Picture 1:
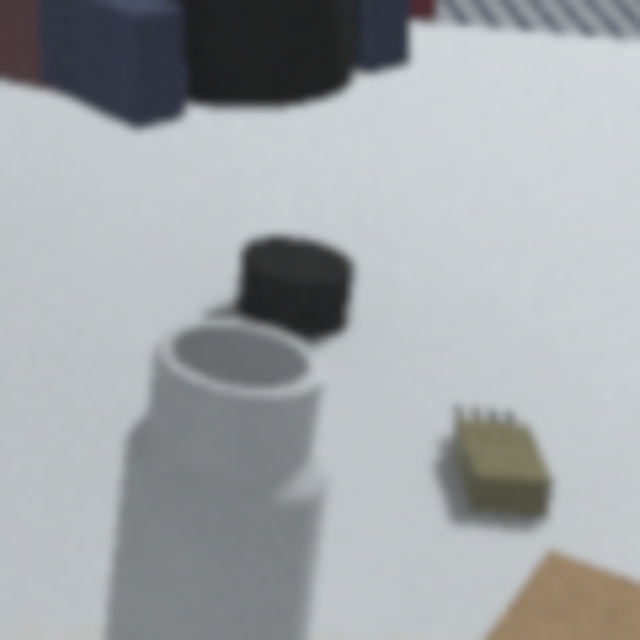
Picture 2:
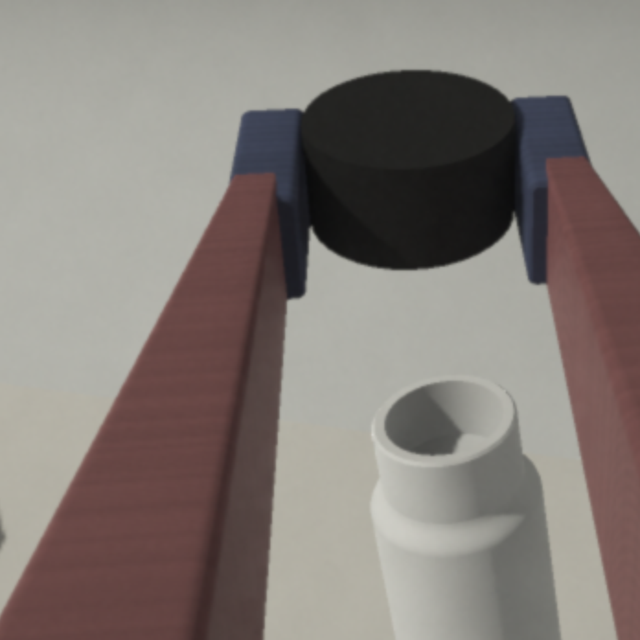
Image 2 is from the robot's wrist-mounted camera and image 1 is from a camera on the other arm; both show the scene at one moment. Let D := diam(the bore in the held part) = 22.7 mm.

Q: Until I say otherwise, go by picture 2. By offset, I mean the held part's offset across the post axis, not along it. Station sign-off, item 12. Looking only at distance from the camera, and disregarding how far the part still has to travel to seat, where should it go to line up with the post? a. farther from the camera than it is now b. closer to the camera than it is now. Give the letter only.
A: a

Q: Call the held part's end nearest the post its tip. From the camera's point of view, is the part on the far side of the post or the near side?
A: The near side

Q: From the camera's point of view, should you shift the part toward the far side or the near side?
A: The far side

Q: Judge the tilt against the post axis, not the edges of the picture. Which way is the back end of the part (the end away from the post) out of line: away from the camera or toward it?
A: Toward it

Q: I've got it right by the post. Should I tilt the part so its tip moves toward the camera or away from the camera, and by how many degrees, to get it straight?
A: Tip toward the camera, 5°

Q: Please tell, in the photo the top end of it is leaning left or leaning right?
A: right

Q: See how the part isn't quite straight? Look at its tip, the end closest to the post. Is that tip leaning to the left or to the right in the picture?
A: Left

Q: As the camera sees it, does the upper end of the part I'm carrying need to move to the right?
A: No
